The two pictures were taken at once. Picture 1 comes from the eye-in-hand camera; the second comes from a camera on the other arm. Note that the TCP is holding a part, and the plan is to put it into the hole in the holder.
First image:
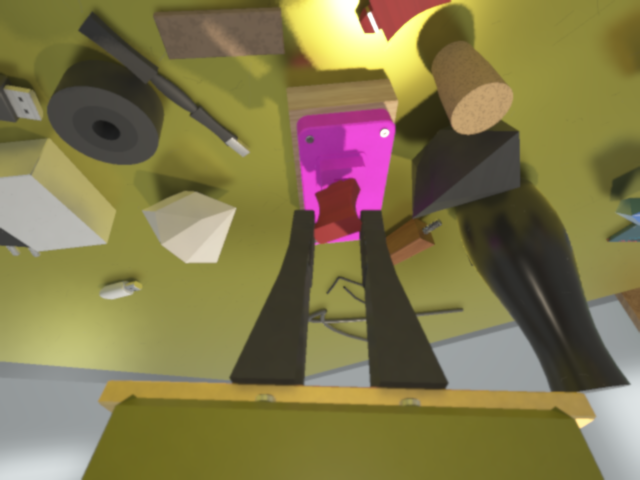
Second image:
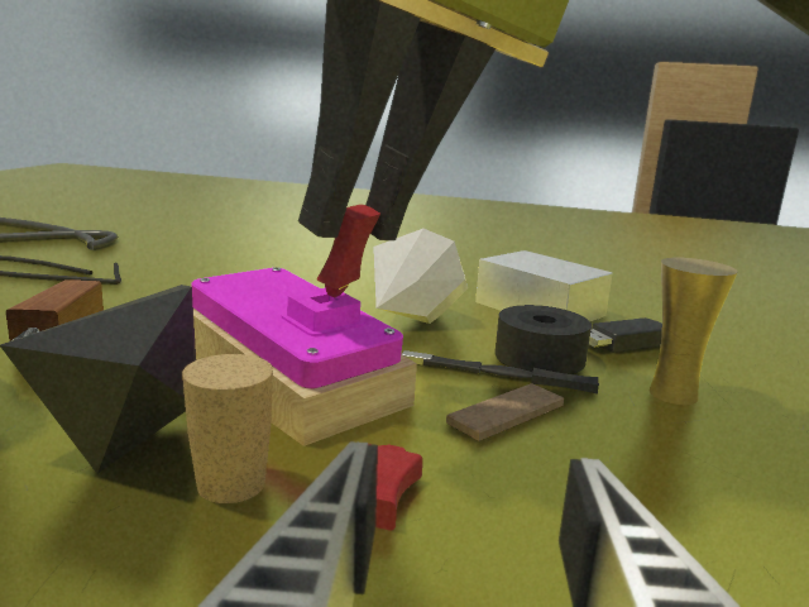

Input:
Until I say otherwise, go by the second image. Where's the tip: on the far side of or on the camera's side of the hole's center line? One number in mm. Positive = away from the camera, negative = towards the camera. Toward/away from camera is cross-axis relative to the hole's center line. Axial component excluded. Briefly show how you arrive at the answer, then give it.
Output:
The second image: tip at (333, 294), hole at (324, 298)
The first image: tip at (337, 184), hole at (343, 183)
Let g be the gap along the axis, d the offset away from the second image's camera, and s the offset to the right in the second image
s ≈ 3.3 mm
In the second image it looks 1.7 mm out along the axis: 0.93 g + 0.36 d = 1.7
In the first image it looks -2.9 mm across the axis (right is positive): -0.75 d - 0.66 s = -2.9
Solving: g = 1.5 mm, d = 1.0 mm
Answer: 1.0
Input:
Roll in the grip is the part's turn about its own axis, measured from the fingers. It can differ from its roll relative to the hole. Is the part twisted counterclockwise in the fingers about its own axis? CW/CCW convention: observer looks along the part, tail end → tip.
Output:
Yes
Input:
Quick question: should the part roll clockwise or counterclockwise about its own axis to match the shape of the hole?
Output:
Clockwise
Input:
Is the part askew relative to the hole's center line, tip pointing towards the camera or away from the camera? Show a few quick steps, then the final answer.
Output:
If it were straight, the part would be seen about 69° from end-on
It's seen about 68° from end-on
Its tail end leans 69 - 68 = 1° towards the camera, so its tip points away from the camera
Answer: Away
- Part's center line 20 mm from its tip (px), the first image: (337, 209)
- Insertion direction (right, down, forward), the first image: [-0.11, -0.79, 0.60]
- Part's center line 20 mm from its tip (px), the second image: (349, 246)
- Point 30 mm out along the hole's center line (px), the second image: (330, 221)
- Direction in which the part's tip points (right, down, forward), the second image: [-0.32, 0.88, 0.36]
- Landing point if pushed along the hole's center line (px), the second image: (333, 298)
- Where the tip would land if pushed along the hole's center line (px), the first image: (337, 182)
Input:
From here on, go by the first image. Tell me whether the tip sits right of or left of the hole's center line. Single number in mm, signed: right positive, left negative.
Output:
-2.9
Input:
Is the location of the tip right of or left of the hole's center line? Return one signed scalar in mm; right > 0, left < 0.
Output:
-2.9
